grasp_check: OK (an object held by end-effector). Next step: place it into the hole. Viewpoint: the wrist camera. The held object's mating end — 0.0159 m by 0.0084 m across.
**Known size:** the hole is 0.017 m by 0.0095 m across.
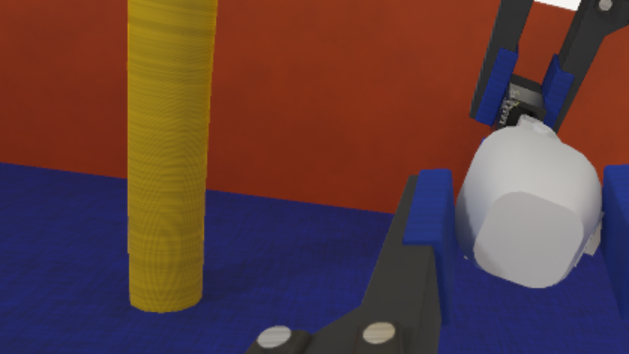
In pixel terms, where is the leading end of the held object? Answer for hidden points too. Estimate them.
[523, 138]
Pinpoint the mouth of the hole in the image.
[517, 131]
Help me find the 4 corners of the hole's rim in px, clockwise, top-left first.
[513, 106], [537, 115], [521, 155], [498, 147]
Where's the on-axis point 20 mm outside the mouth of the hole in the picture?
[519, 151]
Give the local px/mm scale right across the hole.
2.6
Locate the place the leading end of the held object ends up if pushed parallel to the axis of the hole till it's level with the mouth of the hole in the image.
[521, 118]
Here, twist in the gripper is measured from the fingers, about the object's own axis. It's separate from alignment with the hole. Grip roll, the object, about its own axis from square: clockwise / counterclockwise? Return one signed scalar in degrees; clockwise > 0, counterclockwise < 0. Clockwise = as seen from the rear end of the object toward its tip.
24
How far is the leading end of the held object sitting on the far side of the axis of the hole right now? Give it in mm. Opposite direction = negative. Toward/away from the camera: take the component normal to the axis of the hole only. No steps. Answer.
-4.9
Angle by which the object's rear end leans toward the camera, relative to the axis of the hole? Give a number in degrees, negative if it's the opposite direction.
3
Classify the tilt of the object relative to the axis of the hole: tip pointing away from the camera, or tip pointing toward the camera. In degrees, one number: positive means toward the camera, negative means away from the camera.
-3
